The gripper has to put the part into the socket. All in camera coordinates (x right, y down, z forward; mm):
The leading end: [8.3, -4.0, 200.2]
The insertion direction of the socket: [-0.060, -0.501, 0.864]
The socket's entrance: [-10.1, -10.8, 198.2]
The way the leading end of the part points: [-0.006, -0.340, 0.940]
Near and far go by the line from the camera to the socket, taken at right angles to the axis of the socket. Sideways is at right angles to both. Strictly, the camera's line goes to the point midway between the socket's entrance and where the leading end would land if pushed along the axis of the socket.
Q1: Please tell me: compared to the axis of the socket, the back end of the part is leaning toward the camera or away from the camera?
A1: Toward

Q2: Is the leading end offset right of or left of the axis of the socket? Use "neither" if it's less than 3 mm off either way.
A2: Right

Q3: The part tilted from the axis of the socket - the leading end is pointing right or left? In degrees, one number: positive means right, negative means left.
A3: +2

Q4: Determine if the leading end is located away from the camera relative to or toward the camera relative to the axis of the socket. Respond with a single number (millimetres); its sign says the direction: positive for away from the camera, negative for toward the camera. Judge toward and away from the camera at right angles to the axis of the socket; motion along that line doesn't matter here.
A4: +8.7
